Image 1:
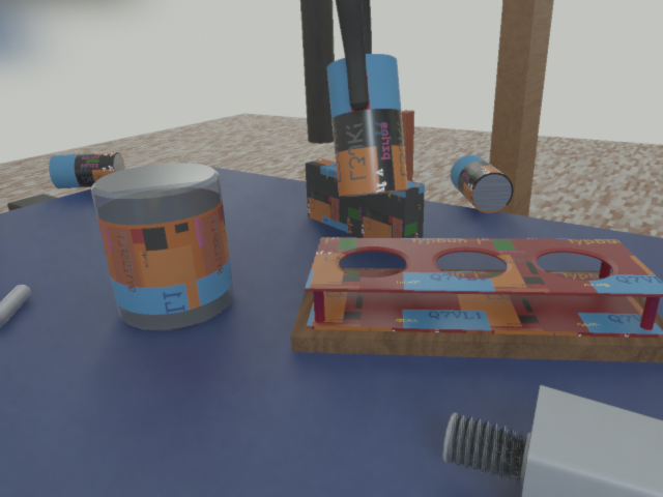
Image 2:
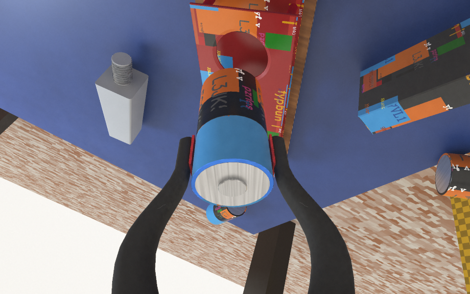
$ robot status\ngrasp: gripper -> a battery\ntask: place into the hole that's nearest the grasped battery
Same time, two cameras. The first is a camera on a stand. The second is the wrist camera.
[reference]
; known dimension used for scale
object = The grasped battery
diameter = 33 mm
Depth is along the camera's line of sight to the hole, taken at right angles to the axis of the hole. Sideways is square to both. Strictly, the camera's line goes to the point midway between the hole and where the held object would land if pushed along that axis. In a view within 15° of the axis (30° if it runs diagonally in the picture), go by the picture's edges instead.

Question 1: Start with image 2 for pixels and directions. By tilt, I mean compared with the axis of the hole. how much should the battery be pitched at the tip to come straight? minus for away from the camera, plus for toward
+12°
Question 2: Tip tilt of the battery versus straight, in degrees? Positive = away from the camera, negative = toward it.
+12°
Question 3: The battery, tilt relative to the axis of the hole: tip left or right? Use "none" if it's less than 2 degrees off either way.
left
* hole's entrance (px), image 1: (372, 261)
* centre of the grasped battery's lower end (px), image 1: (373, 194)
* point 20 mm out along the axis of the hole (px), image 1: (372, 223)
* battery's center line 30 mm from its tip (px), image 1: (367, 130)
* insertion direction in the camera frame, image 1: [0.04, 0.92, 0.39]
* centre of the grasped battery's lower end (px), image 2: (231, 94)
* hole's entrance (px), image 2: (241, 57)
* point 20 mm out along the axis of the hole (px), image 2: (231, 77)
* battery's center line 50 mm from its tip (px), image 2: (232, 164)
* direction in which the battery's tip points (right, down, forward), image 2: [-0.02, -0.73, 0.68]
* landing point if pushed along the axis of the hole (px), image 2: (247, 59)
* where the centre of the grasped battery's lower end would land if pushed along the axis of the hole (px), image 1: (373, 257)
